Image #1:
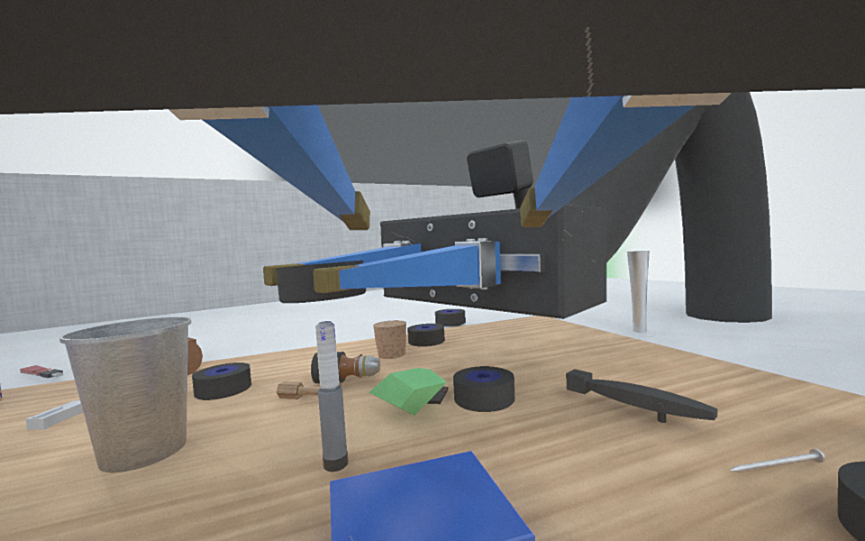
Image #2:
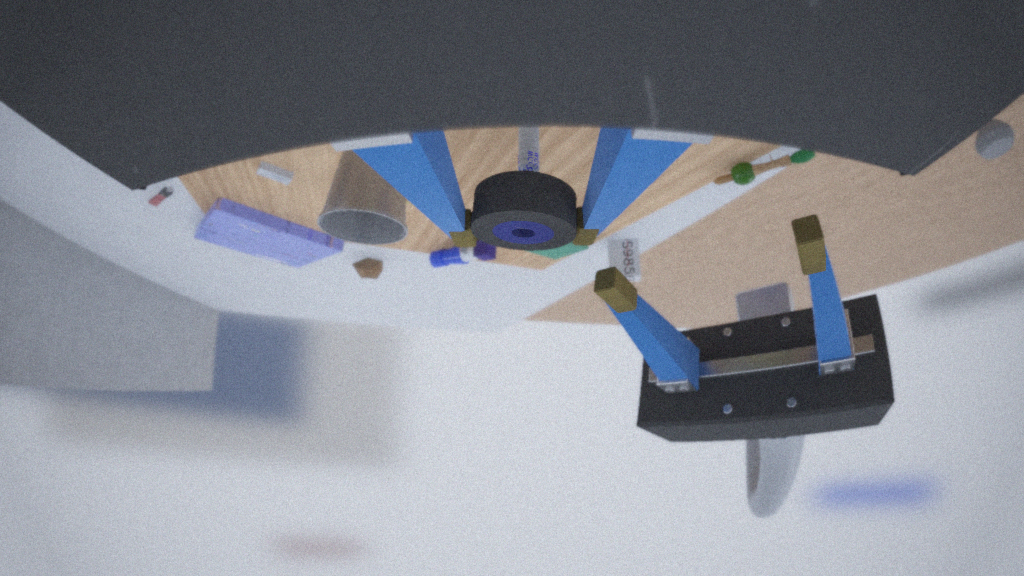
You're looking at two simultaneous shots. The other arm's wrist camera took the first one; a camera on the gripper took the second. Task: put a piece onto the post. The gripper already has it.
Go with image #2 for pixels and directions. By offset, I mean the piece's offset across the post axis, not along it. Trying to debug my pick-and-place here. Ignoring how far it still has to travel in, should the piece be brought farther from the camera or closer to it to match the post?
Farther
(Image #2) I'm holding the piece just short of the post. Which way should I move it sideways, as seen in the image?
Right.
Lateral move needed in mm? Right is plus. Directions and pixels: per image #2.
1.2 mm
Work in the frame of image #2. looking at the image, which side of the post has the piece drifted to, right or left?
left
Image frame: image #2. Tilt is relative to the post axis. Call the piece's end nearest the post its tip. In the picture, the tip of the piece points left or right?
right
